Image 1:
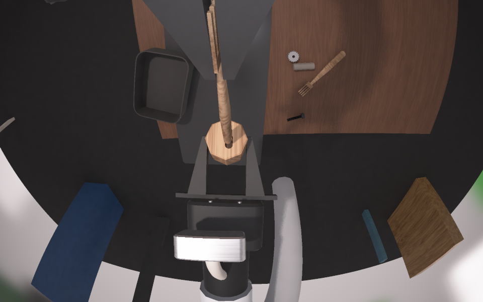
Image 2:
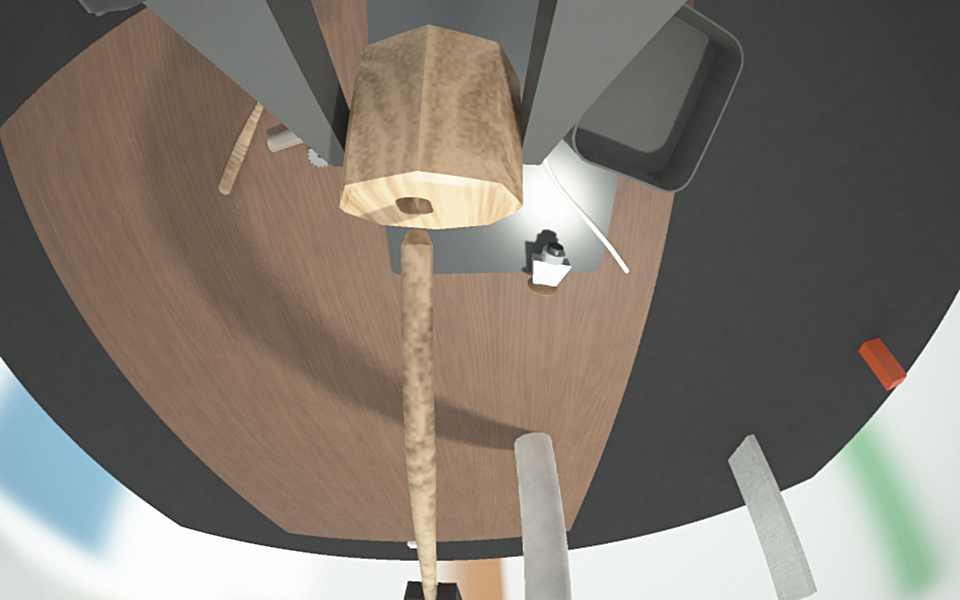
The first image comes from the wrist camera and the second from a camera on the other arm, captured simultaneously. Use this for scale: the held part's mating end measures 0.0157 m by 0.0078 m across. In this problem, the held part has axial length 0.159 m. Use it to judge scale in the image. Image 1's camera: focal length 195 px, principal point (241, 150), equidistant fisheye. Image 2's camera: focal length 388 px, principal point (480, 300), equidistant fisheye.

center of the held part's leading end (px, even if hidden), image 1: (228, 138)
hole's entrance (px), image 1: (228, 141)
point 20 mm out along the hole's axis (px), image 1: (228, 136)
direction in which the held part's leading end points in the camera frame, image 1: [-0.02, 0.29, 0.96]
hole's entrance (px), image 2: (414, 206)
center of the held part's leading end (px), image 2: (417, 232)
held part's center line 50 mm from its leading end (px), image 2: (419, 422)
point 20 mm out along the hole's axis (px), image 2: (412, 285)
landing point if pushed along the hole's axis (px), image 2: (418, 208)
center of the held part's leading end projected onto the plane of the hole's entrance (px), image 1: (228, 140)

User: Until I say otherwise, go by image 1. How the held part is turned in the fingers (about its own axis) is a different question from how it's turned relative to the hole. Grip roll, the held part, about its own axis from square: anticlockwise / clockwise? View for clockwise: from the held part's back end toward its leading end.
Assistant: clockwise

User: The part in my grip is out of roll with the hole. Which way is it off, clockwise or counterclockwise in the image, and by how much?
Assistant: Clockwise, by 6°.

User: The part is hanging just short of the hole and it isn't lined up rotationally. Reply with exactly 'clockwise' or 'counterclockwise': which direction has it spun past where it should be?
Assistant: clockwise

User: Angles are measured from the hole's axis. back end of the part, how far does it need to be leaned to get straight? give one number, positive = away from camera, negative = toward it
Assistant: -4°

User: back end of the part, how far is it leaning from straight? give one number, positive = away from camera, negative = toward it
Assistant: +4°

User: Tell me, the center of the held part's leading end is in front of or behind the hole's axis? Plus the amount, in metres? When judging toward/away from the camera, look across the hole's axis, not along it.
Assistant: behind, 0.0018 m

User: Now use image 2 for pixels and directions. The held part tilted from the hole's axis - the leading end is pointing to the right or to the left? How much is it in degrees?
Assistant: left, 1°

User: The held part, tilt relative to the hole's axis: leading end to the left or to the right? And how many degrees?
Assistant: left, 1°
